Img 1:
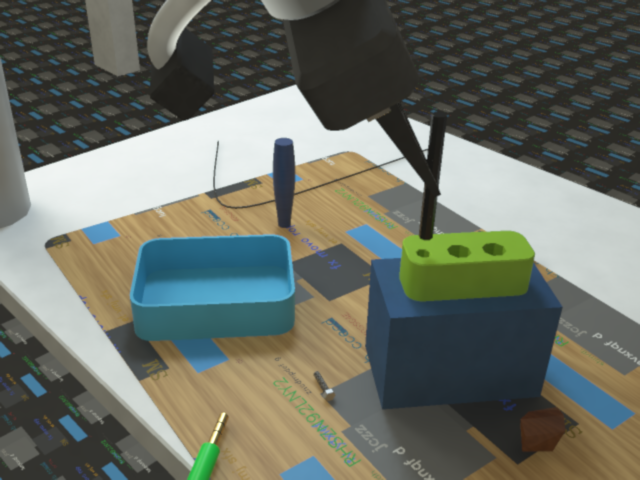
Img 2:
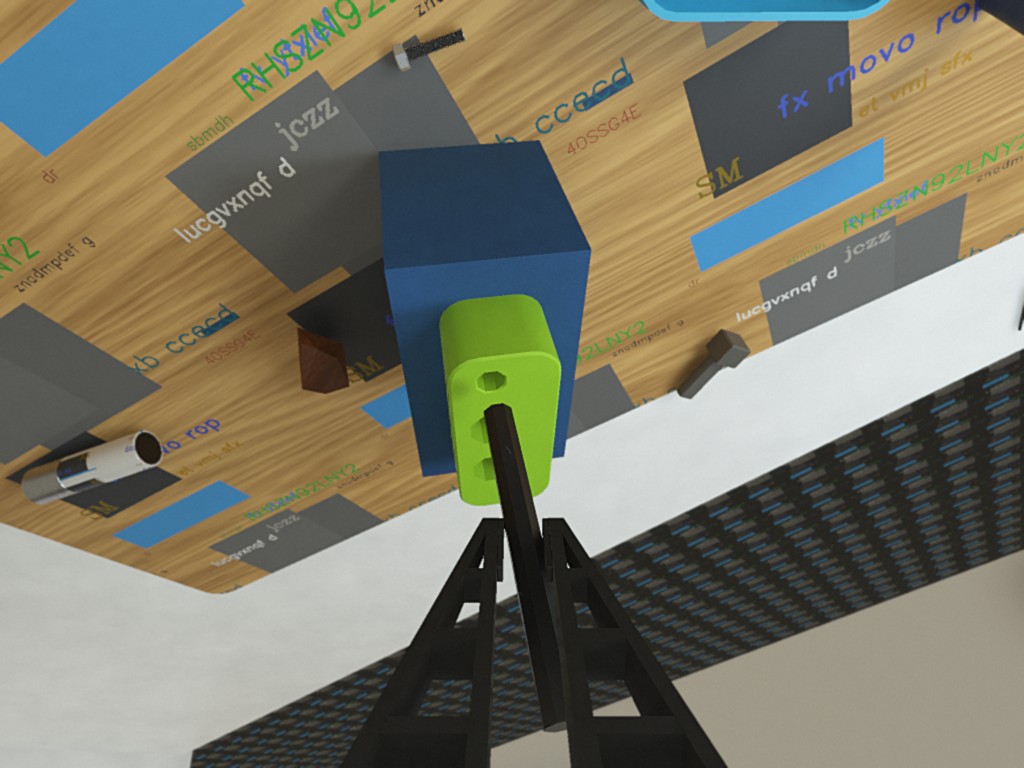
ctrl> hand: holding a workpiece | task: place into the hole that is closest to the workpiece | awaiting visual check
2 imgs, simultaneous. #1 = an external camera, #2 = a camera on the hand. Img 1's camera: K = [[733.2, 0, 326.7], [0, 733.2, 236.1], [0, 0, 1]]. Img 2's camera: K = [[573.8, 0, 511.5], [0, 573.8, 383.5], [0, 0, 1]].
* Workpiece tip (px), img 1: (425, 237)
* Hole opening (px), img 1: (423, 253)
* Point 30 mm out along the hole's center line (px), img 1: (428, 213)
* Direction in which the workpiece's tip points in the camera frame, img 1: [-0.02, 0.84, 0.54]
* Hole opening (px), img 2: (491, 382)
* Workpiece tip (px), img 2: (497, 412)
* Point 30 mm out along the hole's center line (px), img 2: (507, 459)
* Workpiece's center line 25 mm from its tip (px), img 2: (512, 481)
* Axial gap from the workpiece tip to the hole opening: 12.3 mm
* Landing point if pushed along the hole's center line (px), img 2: (491, 382)
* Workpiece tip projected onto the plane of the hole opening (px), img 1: (423, 253)
